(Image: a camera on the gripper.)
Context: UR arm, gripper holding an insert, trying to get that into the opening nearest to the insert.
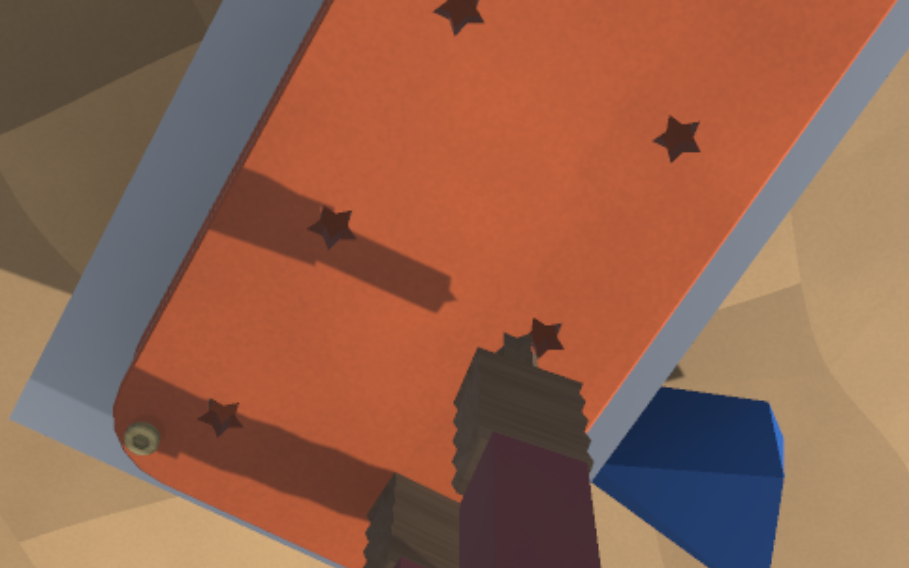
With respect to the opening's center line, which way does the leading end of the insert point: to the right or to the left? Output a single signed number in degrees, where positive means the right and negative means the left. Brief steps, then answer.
Leading end at (515, 348)
30 mm back along its center line: (523, 482)
If it were straight, that would be at (525, 481)
The difference has a component of 2.2 px to the left
At about 9.76 px/mm, that's 2.2 / 9.76 = 0.2 mm
Its tail end leans asin(0.2 / 30) = 0° that way
=> 0
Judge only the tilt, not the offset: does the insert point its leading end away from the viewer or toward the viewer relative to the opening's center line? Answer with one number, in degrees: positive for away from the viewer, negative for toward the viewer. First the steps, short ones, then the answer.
If it were straight, the insert would be seen about 27° from end-on
It's seen about 27° from end-on
Its tail end leans 27 - 27 = 0°
=> 0
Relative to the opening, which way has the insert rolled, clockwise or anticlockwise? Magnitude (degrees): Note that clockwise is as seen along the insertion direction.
9 degrees anticlockwise
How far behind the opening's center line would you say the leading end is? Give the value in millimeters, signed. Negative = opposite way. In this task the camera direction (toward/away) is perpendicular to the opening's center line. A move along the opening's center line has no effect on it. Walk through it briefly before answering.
Leading end at (515, 348), opening at (543, 338)
Gap along the axis ≈ 5.6 mm
Pushed straight in, it lands at (514, 328)
Its miss has a component of 12.6 px toward the viewer
Scale that way ≈ 7.2 px/mm
Offset = 12.6 / 7.2 = 1.8 mm
=> -1.8
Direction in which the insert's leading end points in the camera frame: [-0.04, -0.47, 0.88]
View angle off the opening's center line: 27 degrees
